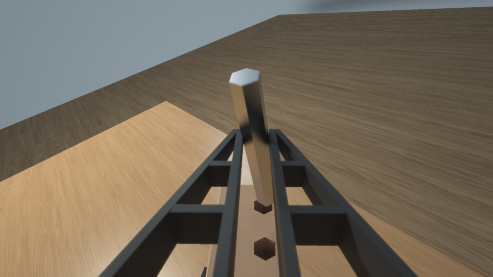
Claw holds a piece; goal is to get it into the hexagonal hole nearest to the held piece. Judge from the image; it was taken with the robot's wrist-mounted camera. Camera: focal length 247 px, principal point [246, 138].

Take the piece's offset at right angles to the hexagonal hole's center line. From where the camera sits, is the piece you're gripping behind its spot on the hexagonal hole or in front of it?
In front
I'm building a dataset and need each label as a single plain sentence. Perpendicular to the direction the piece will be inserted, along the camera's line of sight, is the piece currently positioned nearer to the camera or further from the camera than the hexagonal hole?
It is positioned nearer to the camera.
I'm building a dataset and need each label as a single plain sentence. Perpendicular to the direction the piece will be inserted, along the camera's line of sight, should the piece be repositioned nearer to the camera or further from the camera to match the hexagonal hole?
It should be repositioned further from the camera.
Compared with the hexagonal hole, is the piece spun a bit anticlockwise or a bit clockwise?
clockwise
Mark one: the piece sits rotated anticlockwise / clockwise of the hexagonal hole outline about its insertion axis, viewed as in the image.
clockwise
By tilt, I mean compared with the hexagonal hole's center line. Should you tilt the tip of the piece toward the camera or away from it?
toward
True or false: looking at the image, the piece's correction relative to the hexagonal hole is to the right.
False
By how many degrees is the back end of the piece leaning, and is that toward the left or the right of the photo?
8°, toward the left.
